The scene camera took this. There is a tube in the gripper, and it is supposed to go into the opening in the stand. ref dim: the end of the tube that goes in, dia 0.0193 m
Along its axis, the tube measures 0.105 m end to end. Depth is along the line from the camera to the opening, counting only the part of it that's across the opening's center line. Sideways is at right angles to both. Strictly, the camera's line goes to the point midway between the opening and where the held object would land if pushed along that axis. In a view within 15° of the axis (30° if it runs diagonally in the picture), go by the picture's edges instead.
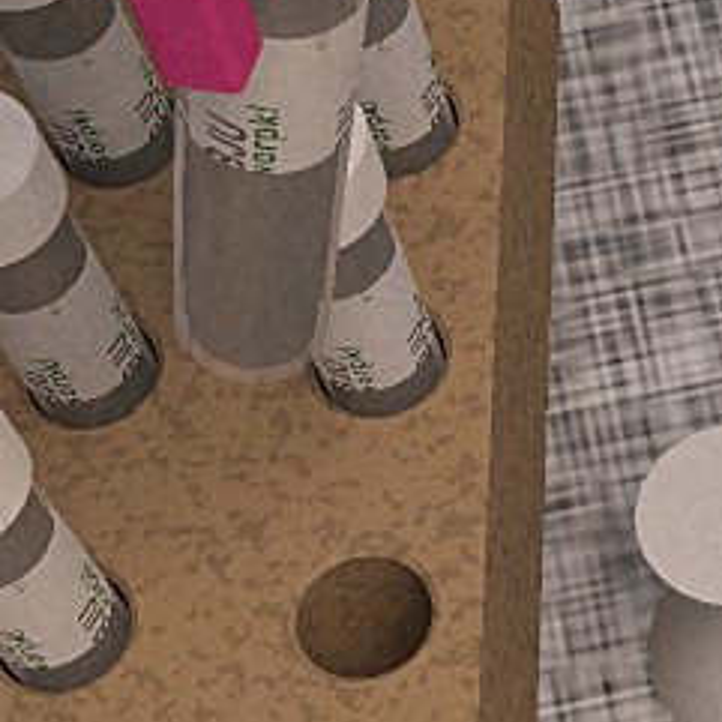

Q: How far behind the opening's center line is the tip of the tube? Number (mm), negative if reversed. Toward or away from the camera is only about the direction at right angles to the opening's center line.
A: 4.0

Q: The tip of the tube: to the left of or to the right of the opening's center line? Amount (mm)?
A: 5.2 mm right

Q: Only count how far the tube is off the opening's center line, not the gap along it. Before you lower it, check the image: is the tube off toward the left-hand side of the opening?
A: No

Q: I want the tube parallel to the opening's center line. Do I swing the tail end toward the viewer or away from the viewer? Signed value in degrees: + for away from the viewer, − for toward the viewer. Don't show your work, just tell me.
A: 10.7

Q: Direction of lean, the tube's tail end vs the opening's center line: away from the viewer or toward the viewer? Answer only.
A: toward
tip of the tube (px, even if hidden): (251, 319)
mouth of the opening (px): (362, 613)
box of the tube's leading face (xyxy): [181, 260, 320, 379]
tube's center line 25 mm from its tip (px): (257, 221)
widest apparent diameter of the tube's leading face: 140 px
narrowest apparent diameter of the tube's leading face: 117 px
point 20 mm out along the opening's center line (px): (330, 554)

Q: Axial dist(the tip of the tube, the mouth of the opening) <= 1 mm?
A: no
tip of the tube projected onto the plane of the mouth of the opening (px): (382, 578)
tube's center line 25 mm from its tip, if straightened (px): (195, 208)
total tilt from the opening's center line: 17.3°
